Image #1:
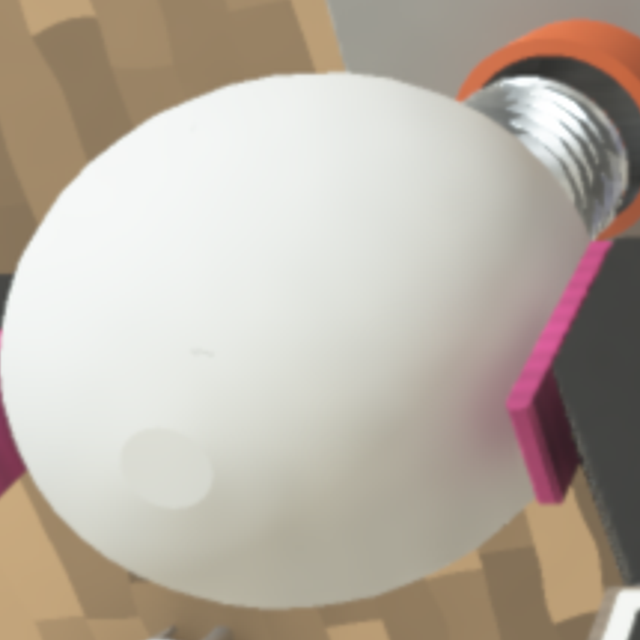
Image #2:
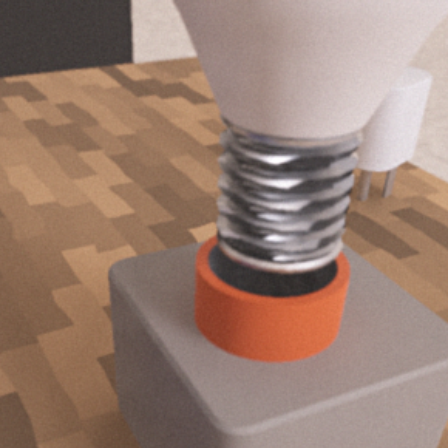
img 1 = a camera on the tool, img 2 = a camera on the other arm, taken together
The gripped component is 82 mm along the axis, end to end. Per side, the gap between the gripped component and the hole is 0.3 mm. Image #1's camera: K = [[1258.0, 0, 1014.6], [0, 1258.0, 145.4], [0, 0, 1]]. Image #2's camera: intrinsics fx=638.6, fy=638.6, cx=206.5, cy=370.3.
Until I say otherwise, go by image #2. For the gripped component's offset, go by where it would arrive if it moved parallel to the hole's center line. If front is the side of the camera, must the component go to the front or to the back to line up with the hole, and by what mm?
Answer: To the front, 2.2 mm.
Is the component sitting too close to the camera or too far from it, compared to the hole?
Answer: Too far
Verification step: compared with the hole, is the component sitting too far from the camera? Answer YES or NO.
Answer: YES
